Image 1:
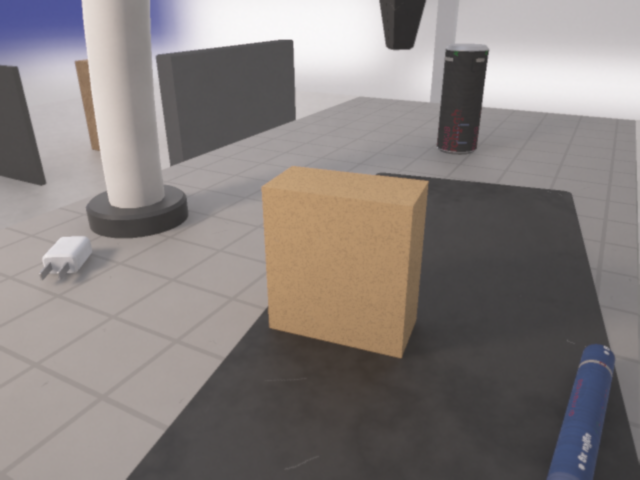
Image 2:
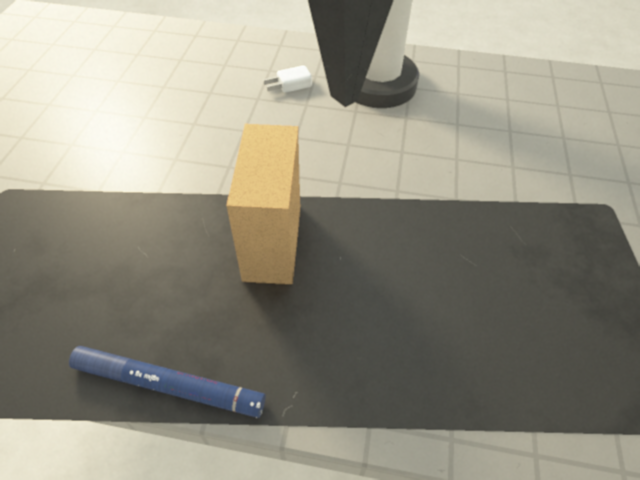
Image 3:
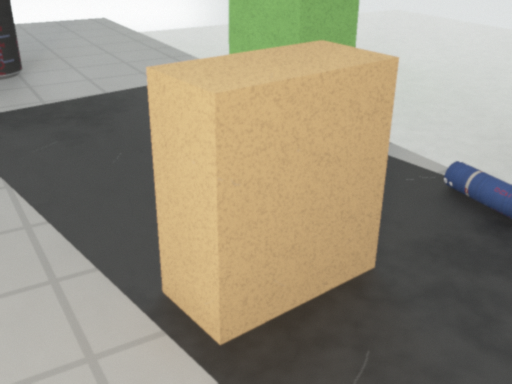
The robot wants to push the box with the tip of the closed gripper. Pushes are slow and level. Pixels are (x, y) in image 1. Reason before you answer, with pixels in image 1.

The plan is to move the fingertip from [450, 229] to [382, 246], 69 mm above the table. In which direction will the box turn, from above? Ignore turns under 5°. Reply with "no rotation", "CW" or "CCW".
Center of mass: [344, 258]
Looking along the push, its line passes 35 mm left of the center of mass.
Pushing on the left turns it clockwise.
Answer: CW
